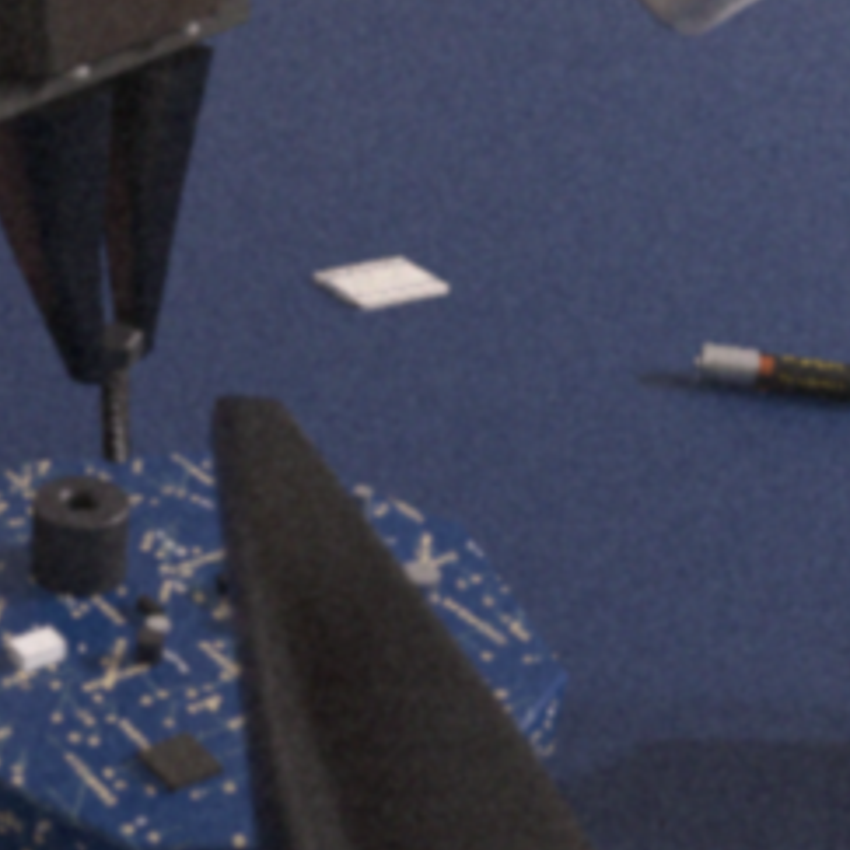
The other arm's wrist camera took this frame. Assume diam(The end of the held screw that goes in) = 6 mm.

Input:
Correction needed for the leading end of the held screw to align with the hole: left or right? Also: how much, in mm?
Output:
left, 6.6 mm
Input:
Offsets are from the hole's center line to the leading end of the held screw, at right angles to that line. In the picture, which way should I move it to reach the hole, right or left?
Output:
left
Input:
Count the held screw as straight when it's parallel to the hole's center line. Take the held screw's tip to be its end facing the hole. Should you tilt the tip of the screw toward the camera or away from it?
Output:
toward
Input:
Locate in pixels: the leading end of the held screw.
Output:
(115, 456)
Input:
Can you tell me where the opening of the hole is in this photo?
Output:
(80, 499)
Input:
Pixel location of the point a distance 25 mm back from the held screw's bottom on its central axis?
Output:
(113, 347)
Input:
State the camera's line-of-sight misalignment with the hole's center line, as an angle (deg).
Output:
59 deg
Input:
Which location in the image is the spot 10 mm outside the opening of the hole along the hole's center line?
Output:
(82, 456)
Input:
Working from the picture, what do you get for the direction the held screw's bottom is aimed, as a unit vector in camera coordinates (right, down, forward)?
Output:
[0.06, 0.85, 0.52]
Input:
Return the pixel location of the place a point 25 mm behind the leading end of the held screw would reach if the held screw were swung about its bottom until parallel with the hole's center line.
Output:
(121, 342)
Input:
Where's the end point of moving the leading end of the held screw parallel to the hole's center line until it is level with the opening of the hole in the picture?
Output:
(113, 500)
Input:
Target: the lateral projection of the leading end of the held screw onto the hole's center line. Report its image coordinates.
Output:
(82, 455)
